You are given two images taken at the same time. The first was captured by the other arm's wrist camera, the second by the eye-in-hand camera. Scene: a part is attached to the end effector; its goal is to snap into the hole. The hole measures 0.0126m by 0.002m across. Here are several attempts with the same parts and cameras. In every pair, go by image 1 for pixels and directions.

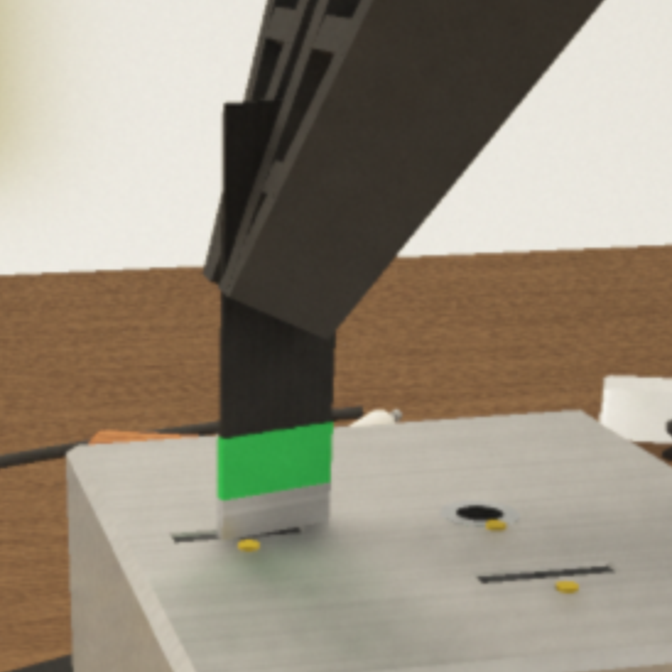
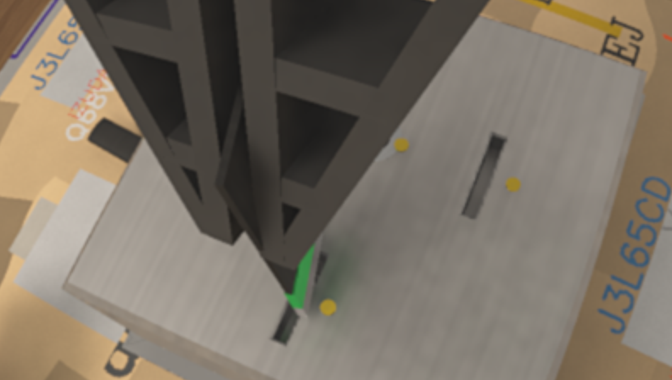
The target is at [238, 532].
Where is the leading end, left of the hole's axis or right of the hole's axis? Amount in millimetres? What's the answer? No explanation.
right, 3.4 mm
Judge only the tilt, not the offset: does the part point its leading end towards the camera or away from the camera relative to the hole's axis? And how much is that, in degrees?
0 deg
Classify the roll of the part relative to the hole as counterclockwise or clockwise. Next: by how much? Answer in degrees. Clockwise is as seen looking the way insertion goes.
counterclockwise, 14 deg
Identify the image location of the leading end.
[273, 529]

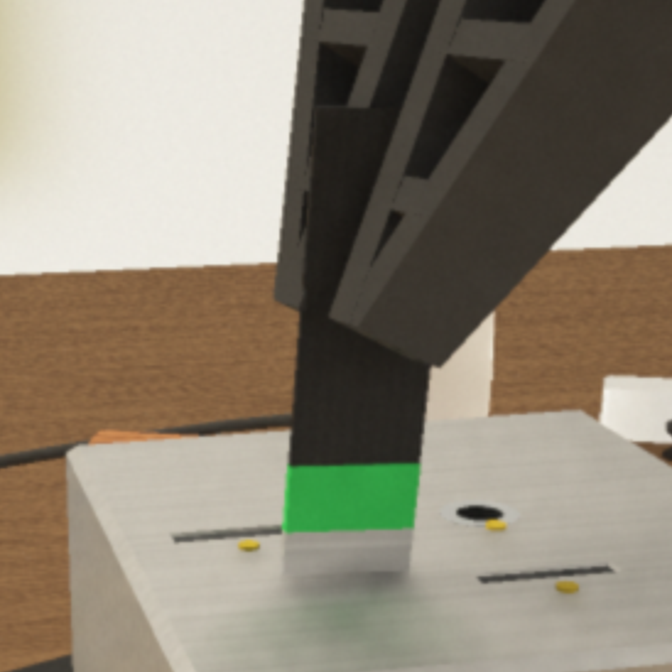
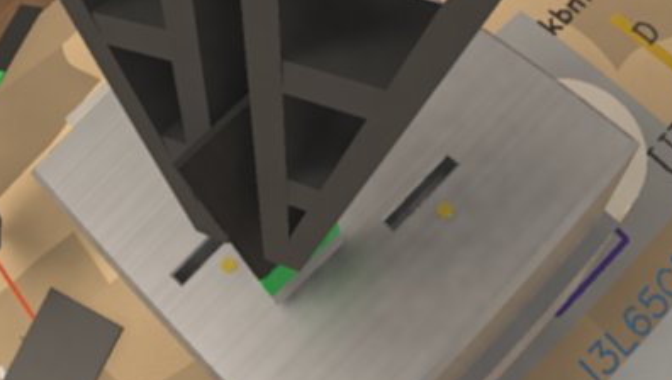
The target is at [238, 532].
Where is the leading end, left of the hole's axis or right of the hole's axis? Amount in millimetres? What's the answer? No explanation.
right, 9.9 mm
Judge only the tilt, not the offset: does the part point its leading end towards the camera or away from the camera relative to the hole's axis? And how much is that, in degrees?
towards, 1 deg
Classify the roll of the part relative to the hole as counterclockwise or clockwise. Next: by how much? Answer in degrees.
clockwise, 1 deg
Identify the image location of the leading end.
[344, 570]

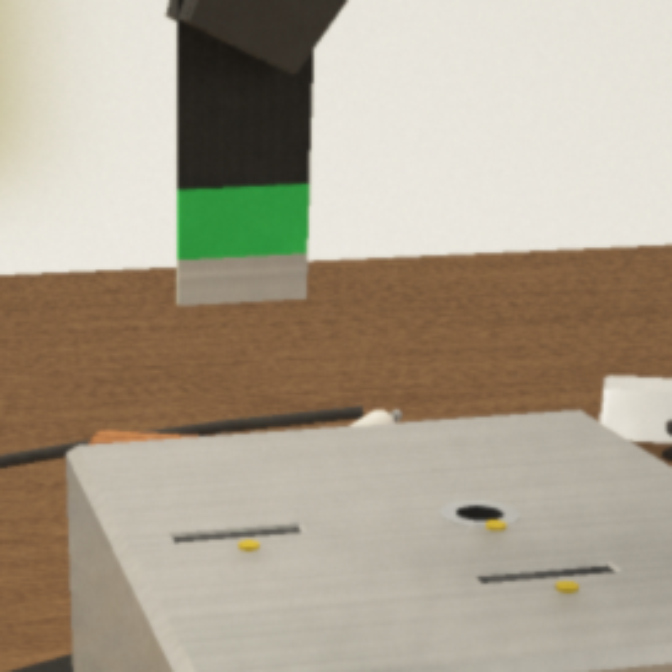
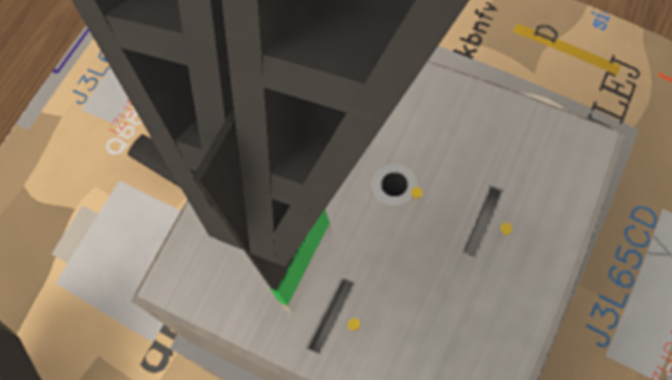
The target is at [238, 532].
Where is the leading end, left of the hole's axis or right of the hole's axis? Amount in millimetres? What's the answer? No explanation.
left, 0.1 mm
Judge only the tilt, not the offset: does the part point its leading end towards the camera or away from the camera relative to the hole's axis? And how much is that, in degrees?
0 deg
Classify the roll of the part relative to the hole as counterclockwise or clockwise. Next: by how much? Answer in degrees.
0 deg
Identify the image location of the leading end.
[241, 300]

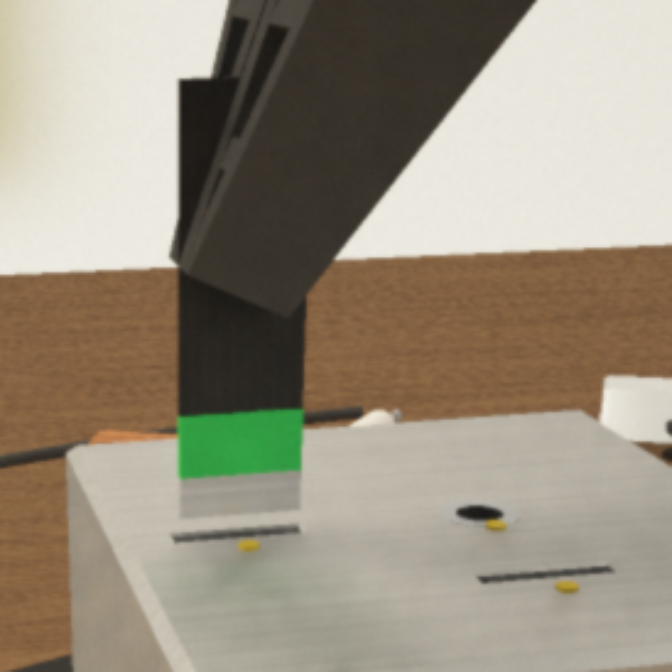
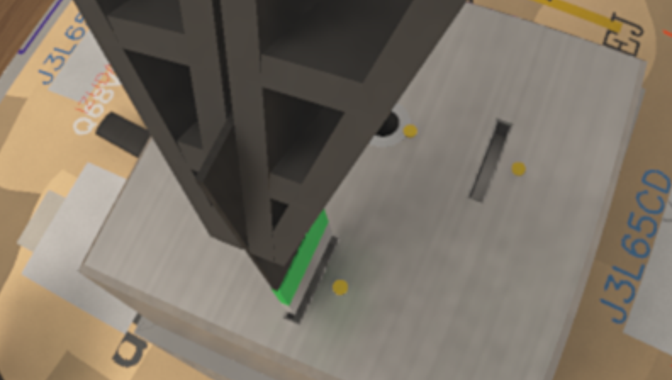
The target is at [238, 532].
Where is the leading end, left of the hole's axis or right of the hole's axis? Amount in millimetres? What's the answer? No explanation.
0.0 mm
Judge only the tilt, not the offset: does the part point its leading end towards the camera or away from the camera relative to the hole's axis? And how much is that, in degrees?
0 deg
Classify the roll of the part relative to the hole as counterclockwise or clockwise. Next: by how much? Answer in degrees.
0 deg
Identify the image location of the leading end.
[238, 512]

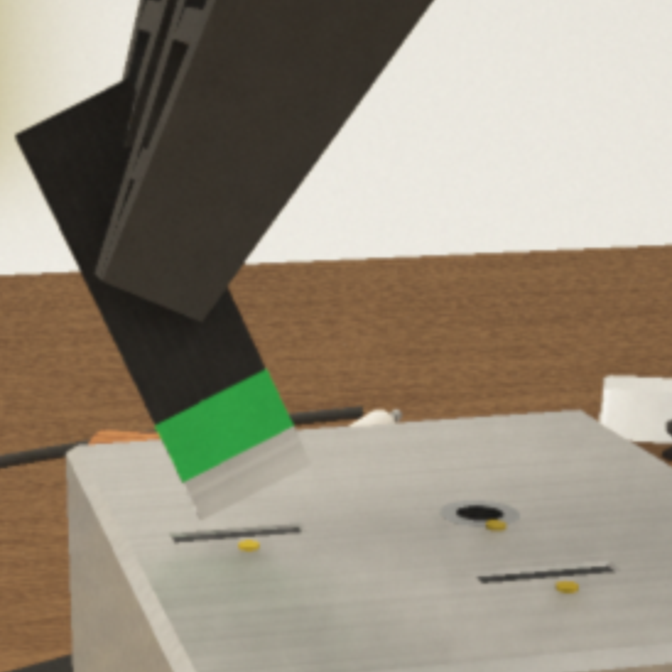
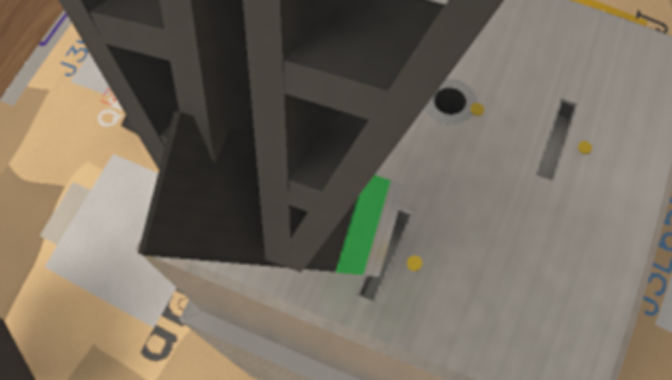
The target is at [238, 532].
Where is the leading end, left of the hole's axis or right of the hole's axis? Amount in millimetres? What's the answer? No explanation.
right, 1.6 mm
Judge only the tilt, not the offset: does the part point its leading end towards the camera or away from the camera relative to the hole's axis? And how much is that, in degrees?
towards, 12 deg
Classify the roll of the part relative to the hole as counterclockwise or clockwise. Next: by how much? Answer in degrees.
0 deg
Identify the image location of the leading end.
[255, 492]
